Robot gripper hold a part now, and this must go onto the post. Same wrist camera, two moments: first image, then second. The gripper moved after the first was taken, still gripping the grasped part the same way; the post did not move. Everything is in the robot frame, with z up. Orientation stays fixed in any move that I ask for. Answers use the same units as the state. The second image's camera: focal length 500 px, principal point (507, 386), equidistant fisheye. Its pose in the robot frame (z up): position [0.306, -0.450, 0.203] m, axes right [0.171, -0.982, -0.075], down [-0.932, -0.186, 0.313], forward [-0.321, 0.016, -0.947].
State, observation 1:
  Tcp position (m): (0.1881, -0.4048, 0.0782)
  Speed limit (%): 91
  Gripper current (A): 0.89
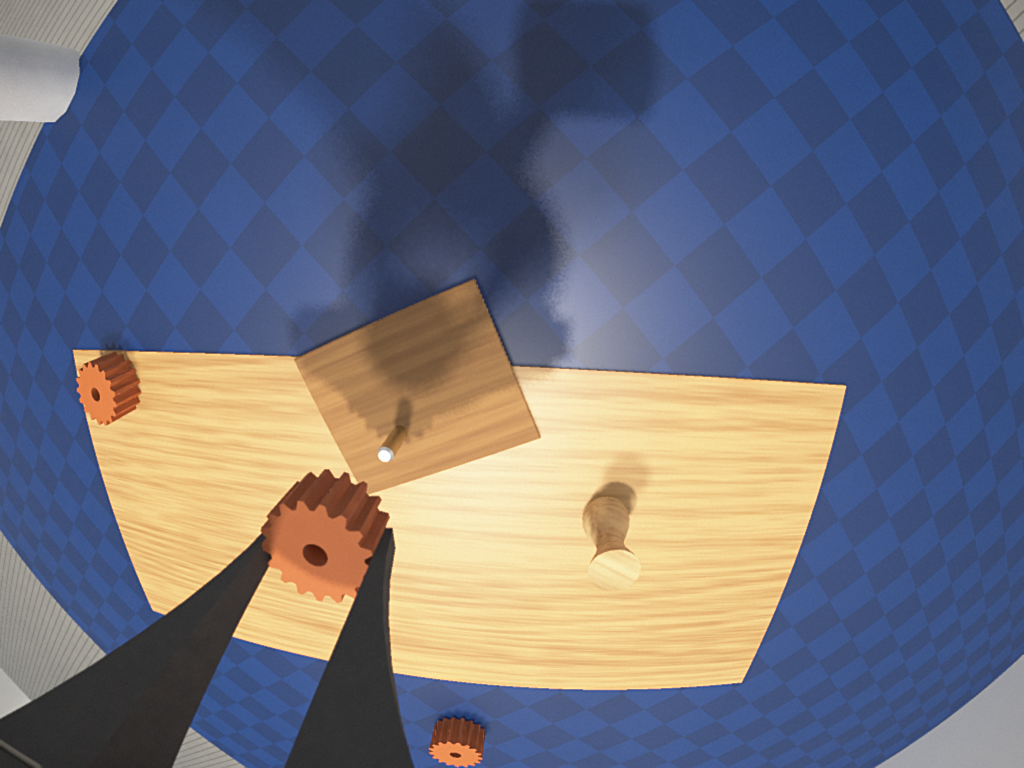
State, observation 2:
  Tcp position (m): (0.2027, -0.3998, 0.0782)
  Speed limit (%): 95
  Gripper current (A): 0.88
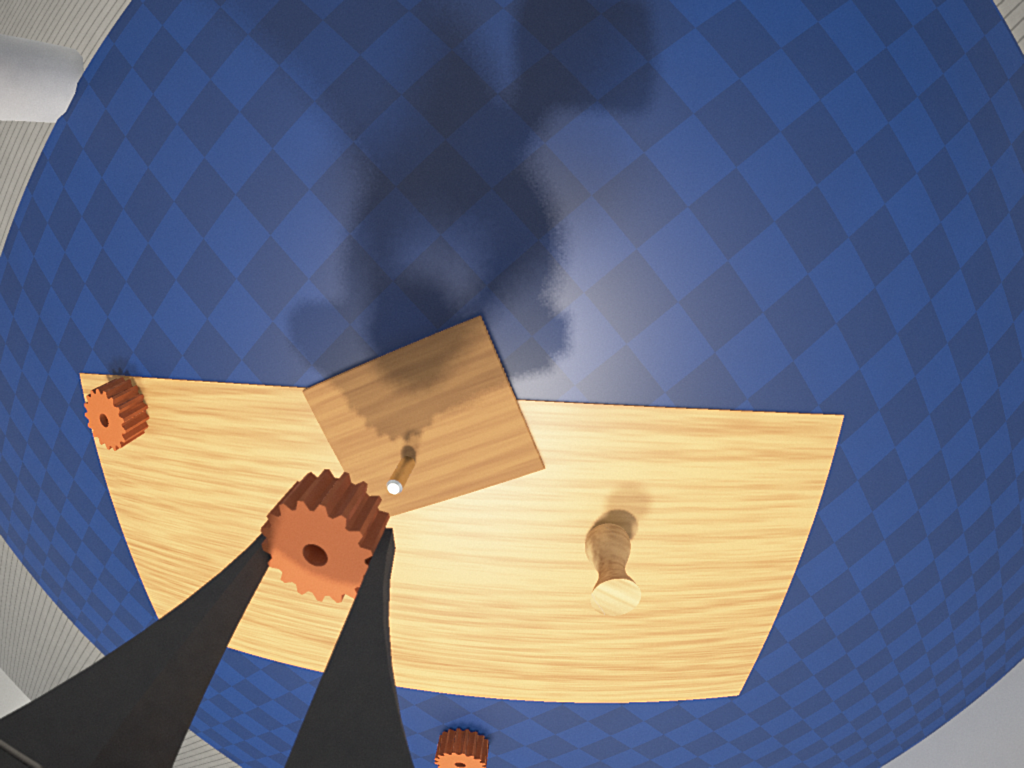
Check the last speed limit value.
95%
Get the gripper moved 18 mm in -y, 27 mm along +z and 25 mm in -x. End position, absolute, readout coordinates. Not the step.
(0.1777, -0.4178, 0.1052)
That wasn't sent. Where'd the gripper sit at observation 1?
(0.1881, -0.4048, 0.0782)
